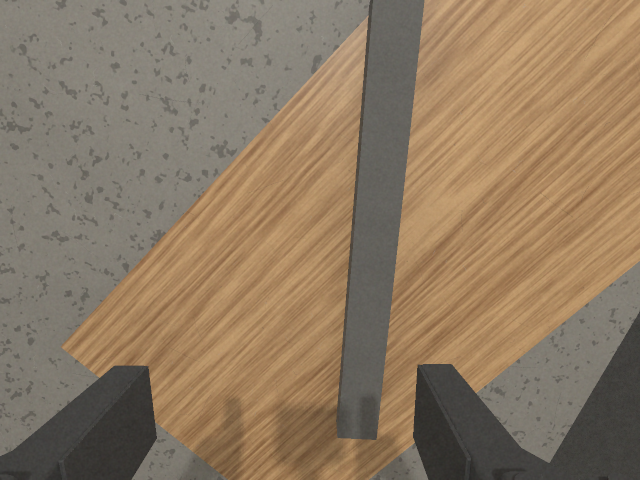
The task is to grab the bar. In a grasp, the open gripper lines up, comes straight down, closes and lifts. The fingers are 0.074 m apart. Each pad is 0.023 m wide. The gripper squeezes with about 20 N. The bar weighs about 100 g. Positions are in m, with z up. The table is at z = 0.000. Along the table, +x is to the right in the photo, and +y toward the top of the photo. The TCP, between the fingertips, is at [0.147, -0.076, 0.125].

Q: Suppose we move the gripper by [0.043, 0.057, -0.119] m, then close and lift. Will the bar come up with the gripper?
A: Yes

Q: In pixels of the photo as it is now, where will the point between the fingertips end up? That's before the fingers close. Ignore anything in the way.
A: [372, 185]

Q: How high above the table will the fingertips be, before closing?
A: 0.006 m
